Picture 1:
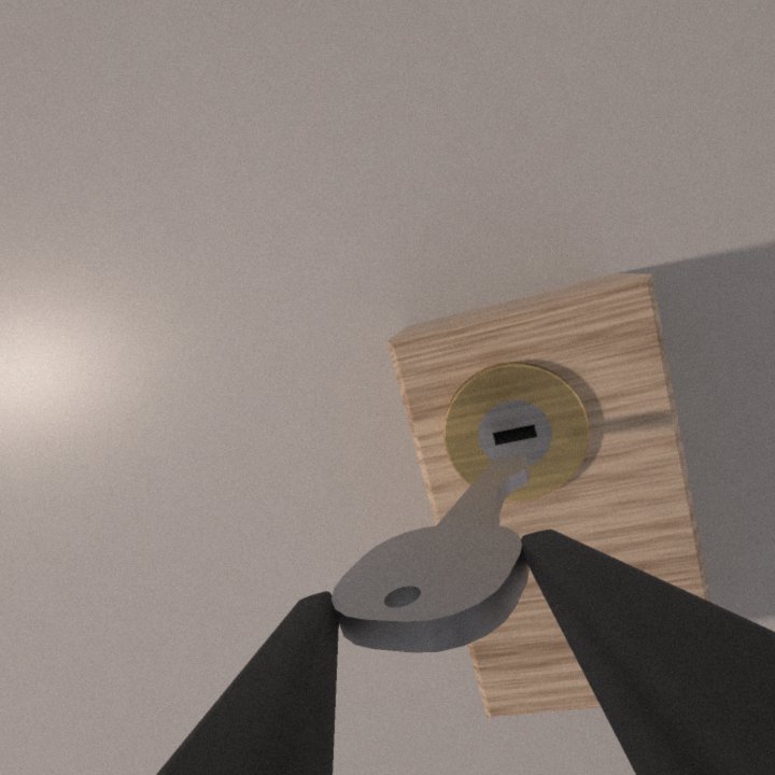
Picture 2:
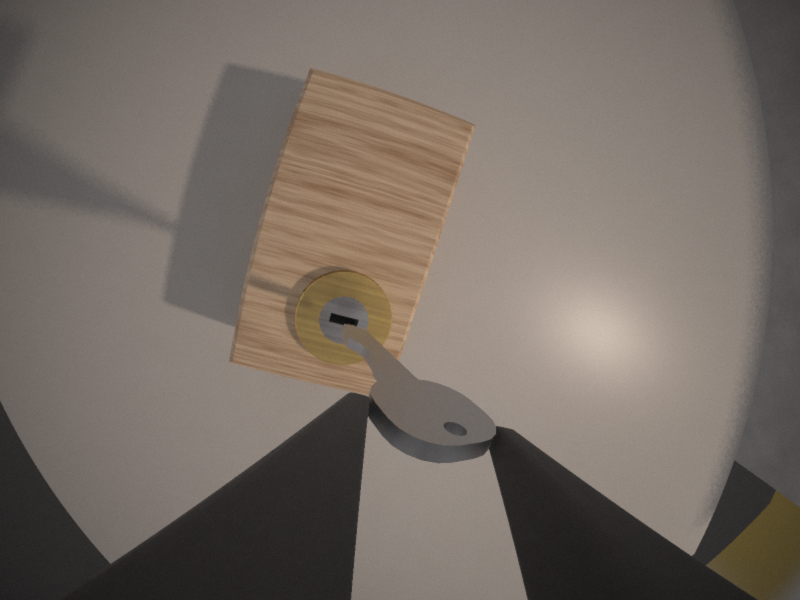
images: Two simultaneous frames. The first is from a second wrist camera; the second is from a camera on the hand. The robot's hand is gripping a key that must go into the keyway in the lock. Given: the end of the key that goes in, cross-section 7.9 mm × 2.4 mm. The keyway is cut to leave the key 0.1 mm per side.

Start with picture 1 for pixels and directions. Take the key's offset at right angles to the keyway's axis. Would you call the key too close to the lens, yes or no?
No

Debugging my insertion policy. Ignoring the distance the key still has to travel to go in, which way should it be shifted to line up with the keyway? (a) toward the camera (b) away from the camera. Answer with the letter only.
a

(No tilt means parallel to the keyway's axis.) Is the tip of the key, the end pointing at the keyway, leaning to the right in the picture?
Yes

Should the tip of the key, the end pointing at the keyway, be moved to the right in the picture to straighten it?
No
